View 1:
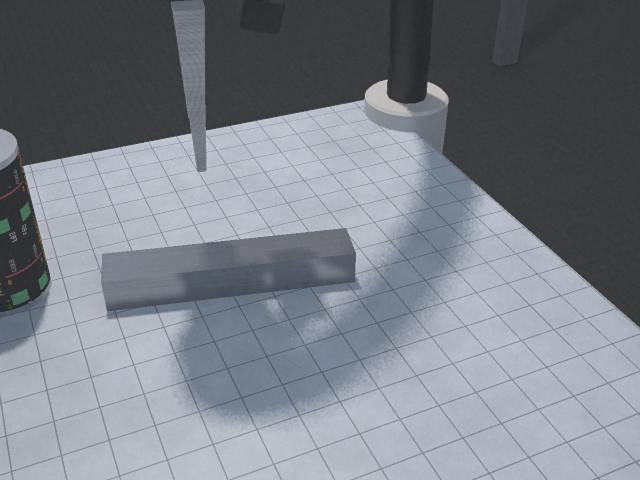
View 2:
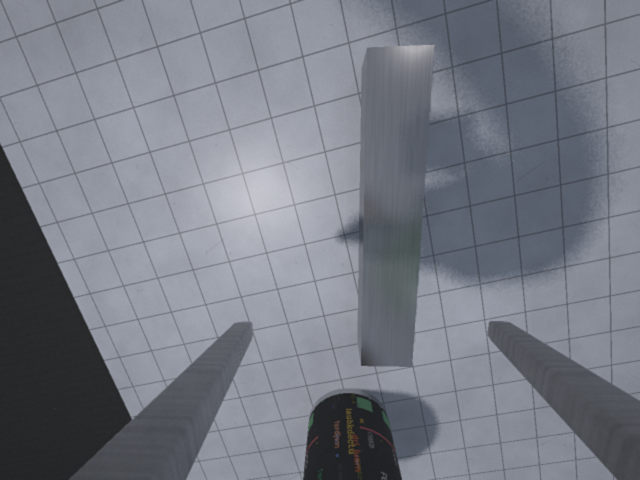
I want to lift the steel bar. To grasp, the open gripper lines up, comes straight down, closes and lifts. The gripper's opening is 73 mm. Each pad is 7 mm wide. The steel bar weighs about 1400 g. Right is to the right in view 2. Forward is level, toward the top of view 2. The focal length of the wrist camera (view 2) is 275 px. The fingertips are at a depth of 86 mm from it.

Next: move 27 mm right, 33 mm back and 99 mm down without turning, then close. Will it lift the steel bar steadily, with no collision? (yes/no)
no

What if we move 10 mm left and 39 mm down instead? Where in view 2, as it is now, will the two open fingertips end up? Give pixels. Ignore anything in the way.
[255, 282] and [416, 280]

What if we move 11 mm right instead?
[286, 329] and [524, 329]

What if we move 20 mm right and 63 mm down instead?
[322, 266] and [461, 264]

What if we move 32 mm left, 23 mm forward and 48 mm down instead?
[212, 229] and [366, 226]
